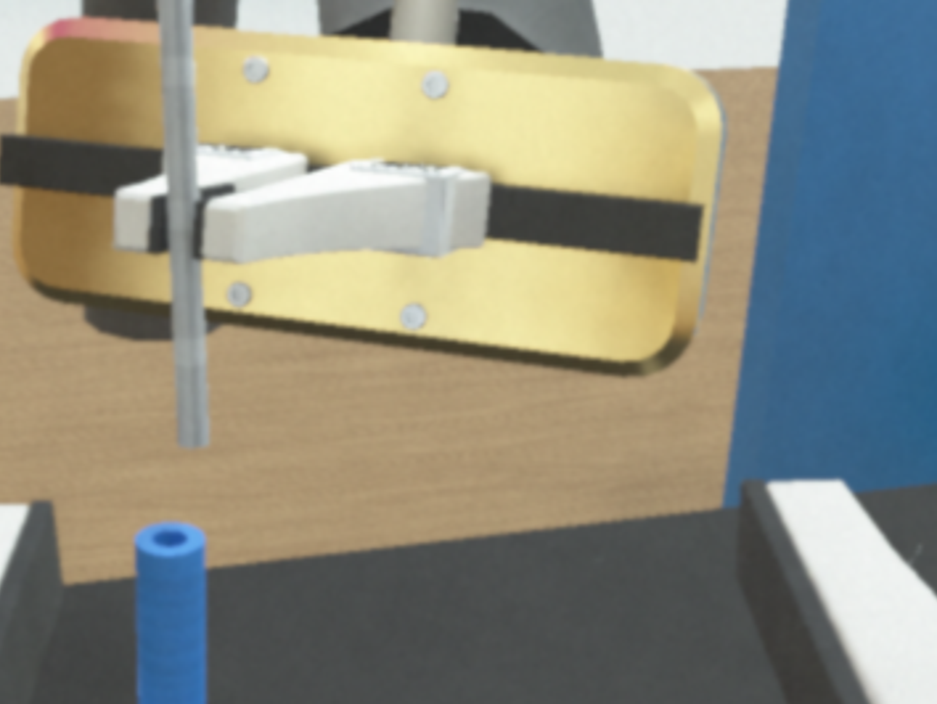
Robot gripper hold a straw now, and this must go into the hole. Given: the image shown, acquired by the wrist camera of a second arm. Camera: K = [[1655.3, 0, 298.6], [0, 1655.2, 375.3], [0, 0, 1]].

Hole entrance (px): (169, 538)
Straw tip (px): (193, 443)
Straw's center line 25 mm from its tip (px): (186, 273)
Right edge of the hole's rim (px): (188, 538)
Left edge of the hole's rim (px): (151, 539)
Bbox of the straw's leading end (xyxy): [178, 439, 209, 448]
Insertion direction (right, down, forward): [-0.02, 0.93, 0.38]
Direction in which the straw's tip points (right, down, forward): [0.03, 0.98, 0.22]
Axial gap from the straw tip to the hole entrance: 10.3 mm
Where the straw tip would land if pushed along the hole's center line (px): (194, 507)
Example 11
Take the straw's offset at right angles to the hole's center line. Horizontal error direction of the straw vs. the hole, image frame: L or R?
R
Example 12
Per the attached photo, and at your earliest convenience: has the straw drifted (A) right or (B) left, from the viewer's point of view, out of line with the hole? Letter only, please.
A
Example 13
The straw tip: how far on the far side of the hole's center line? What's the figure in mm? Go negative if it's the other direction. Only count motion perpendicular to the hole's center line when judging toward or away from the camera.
9.8
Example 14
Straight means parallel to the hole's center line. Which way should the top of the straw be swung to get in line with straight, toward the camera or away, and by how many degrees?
Toward the camera, 10°
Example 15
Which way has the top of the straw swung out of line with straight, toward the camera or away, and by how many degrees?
Away from the camera, 10°
